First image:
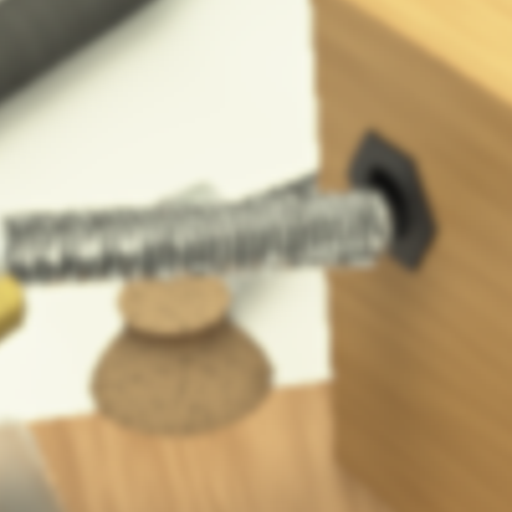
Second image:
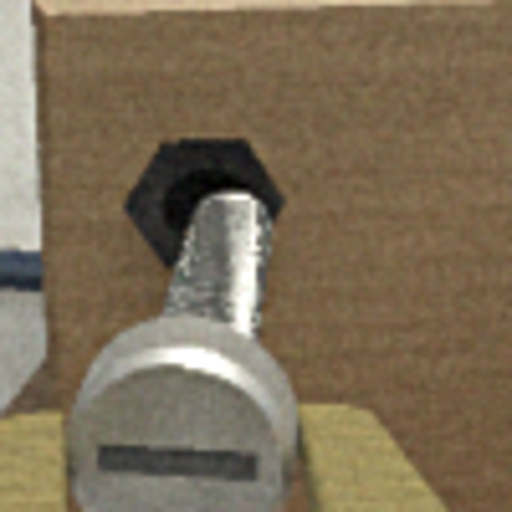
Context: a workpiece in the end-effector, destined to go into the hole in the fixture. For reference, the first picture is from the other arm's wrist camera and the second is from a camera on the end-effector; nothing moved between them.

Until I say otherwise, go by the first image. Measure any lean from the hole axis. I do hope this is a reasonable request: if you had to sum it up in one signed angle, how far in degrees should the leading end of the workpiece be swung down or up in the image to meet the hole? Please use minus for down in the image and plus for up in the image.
+17°
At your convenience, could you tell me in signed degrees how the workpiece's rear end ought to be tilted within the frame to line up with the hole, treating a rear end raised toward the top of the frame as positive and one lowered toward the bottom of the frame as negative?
-17°
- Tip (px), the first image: (372, 228)
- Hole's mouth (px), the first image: (387, 202)
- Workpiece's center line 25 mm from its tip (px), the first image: (204, 239)
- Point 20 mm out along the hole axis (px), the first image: (267, 253)
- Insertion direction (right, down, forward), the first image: [0.79, -0.45, 0.41]
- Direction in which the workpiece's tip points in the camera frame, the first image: [0.86, -0.18, 0.47]
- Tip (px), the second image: (232, 230)
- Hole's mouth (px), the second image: (204, 206)
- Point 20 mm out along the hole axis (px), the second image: (219, 296)
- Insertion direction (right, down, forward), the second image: [-0.02, -0.41, 0.91]
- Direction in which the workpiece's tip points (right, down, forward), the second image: [0.15, -0.19, 0.97]
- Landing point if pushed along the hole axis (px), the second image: (228, 210)
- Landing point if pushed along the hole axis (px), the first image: (400, 216)
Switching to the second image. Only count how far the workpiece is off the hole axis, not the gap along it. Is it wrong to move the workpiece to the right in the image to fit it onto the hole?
Yes
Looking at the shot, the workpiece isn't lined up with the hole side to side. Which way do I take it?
Left
